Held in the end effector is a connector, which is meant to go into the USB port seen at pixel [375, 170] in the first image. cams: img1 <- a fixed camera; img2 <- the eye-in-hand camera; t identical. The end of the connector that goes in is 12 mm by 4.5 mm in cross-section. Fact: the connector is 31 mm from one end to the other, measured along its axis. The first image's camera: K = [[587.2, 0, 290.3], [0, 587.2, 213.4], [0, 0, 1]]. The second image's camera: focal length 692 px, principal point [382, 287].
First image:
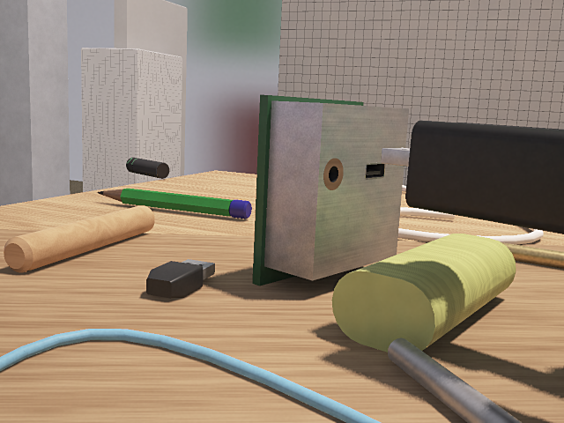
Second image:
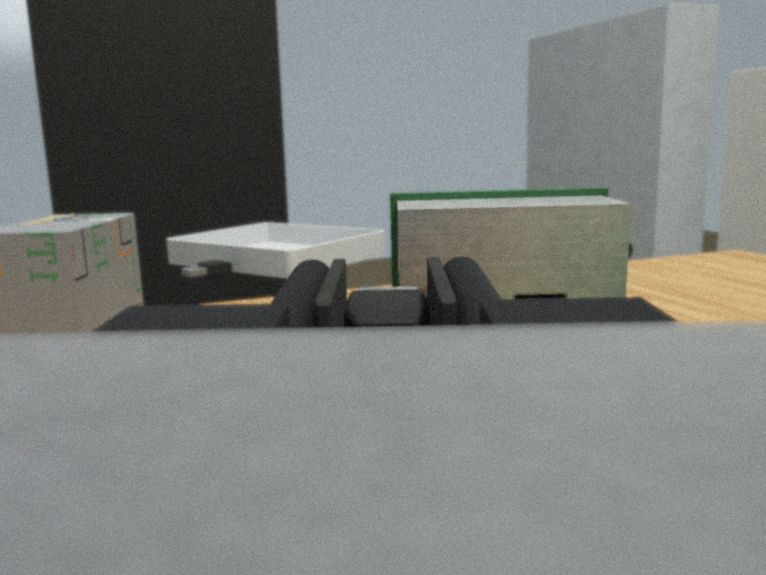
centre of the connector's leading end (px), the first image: [391, 155]
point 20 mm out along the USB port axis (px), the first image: [421, 176]
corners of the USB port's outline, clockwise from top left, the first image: [366, 164], [384, 163], [383, 176], [365, 178]
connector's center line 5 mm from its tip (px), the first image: [406, 156]
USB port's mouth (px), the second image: [540, 304]
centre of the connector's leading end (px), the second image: [387, 297]
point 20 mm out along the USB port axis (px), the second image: [559, 325]
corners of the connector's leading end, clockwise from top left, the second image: [357, 287], [416, 286], [417, 307], [358, 308]
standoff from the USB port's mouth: 30.1 mm
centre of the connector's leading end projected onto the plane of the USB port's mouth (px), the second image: [387, 269]
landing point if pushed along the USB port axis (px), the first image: [315, 147]
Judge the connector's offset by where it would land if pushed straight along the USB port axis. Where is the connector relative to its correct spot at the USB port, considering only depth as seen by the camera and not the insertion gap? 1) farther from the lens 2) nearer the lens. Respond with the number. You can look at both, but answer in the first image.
2
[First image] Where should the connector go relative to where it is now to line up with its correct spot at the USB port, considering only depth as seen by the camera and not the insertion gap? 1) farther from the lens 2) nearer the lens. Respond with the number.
1
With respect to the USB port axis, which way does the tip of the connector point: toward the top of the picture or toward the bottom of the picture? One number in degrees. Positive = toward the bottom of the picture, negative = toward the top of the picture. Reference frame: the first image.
0
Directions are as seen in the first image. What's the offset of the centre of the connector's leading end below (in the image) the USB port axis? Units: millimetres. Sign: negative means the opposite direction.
-5.9
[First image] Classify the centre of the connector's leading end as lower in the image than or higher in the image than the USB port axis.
higher
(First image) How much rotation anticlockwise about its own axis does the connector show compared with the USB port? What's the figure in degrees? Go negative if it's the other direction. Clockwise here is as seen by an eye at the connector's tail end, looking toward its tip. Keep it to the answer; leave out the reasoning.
0
